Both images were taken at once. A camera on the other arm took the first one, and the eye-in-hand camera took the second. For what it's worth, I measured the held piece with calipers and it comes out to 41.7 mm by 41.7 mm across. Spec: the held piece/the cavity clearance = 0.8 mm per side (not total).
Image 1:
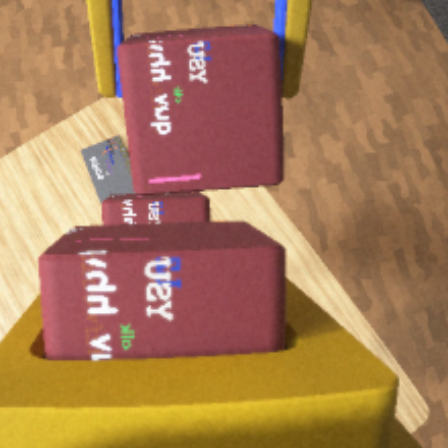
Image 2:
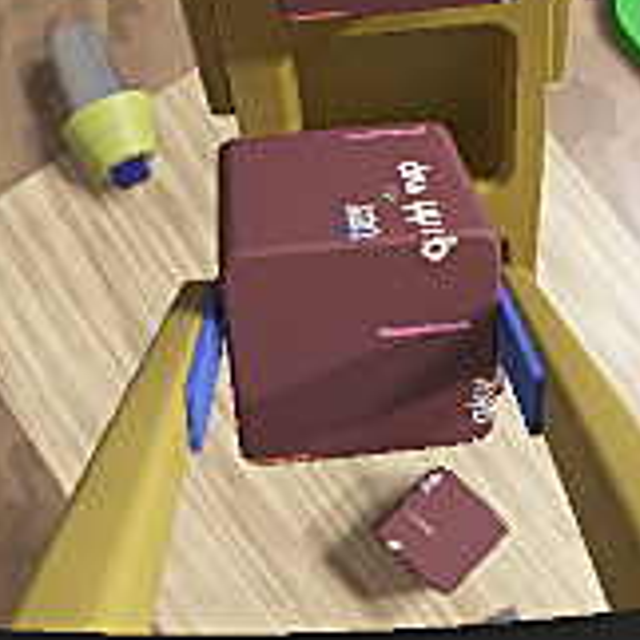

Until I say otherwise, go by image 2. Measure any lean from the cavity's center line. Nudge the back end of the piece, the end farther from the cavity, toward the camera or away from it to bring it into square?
Away from it
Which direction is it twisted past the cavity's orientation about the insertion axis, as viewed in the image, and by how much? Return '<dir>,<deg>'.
clockwise,4
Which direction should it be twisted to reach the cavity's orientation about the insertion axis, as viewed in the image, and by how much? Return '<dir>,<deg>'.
counterclockwise,4
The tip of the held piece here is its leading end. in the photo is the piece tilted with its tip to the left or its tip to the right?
left
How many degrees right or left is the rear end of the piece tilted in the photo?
5° right.
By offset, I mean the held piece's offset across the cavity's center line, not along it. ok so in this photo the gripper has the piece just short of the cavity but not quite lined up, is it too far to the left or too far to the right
too far to the left
